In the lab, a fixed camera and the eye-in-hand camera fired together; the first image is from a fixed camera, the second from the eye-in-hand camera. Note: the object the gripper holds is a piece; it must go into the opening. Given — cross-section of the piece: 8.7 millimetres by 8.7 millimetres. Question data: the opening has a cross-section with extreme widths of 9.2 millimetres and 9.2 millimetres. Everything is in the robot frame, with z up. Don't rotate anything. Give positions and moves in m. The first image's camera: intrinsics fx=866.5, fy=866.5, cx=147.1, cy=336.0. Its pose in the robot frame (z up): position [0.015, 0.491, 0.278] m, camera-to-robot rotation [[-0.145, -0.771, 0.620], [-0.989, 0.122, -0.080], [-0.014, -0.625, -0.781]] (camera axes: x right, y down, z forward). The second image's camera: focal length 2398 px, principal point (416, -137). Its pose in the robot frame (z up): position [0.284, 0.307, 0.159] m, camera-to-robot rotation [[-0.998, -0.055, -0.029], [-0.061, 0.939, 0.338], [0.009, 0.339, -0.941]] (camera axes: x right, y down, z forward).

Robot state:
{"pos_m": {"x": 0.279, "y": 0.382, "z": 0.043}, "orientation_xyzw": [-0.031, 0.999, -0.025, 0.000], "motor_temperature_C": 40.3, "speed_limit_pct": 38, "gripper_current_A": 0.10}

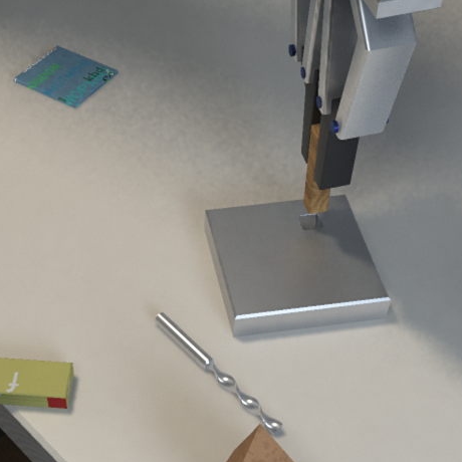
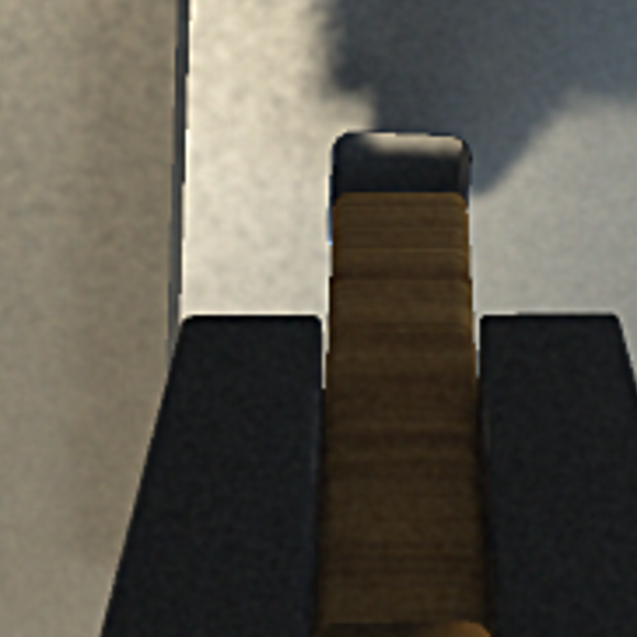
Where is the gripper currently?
{"x": 0.279, "y": 0.382, "z": 0.043}

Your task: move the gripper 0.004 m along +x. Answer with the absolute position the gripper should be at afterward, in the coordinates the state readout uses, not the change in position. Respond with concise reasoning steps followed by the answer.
Now at {"x": 0.279, "y": 0.382, "z": 0.043}
Move by {"x": 0.004, "y": 0.000, "z": 0.000}
x: 0.279 + 0.004 = 0.283
y: 0.382 + 0.000 = 0.382
z: 0.043 + 0.000 = 0.043
Final answer: {"x": 0.283, "y": 0.382, "z": 0.043}

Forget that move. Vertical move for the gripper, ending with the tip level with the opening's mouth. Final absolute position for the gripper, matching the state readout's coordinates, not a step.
{"x": 0.279, "y": 0.382, "z": 0.034}
